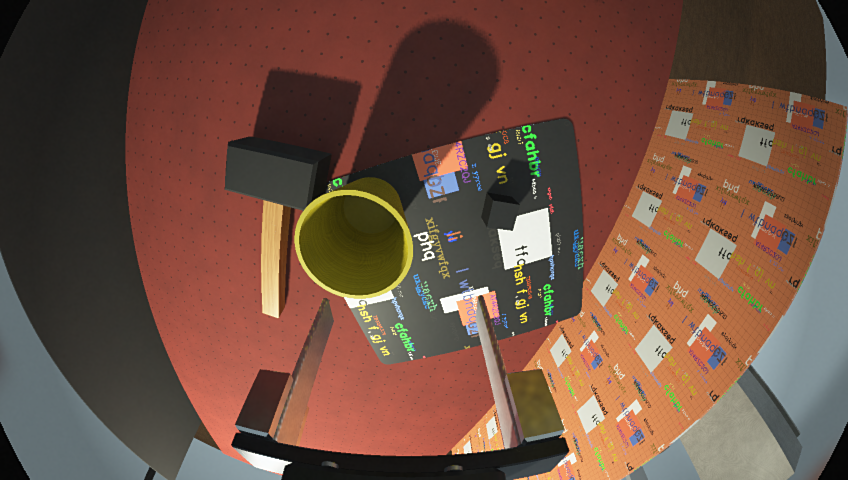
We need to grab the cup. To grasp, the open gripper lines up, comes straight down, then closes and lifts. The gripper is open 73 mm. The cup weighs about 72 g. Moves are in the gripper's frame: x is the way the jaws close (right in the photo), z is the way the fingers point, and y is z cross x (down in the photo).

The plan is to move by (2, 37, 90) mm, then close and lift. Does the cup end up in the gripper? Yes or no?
No

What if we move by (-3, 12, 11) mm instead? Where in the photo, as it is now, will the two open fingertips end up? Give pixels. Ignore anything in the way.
(334, 313) and (464, 311)

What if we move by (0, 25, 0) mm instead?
(340, 343) and (472, 342)

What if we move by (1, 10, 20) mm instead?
(344, 301) and (470, 298)

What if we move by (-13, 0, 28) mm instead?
(322, 280) and (445, 278)
